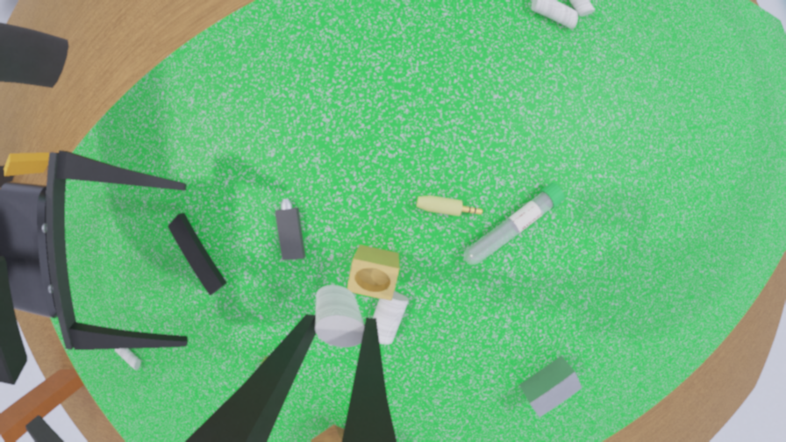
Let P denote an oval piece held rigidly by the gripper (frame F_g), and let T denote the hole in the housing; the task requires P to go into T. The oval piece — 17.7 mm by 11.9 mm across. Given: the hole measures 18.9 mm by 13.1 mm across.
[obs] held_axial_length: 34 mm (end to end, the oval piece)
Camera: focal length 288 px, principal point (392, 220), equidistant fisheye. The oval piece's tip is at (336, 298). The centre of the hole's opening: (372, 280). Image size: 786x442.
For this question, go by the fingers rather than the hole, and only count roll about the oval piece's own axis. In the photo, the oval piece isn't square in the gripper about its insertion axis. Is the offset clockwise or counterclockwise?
Clockwise

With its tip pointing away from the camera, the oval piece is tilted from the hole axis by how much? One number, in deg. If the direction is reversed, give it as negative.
+8

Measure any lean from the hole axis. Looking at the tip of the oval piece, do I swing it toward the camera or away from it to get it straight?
Toward

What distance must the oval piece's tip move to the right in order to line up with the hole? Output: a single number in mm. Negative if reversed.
+14

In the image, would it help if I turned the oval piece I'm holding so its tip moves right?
Yes

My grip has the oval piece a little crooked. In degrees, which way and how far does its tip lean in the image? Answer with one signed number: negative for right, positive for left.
12°

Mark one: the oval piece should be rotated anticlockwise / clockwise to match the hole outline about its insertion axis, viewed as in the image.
anticlockwise

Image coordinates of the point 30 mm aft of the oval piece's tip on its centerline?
(340, 327)

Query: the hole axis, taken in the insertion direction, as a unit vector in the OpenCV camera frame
[0.00, -0.15, 0.99]

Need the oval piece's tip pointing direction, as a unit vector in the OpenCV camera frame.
[-0.24, -0.08, 0.97]

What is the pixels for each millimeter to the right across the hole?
1.9

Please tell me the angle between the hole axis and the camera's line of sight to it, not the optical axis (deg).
21°

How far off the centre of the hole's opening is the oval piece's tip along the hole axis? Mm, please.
26 mm

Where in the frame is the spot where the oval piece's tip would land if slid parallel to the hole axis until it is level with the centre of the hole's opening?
(345, 277)

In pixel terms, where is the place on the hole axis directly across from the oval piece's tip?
(368, 301)
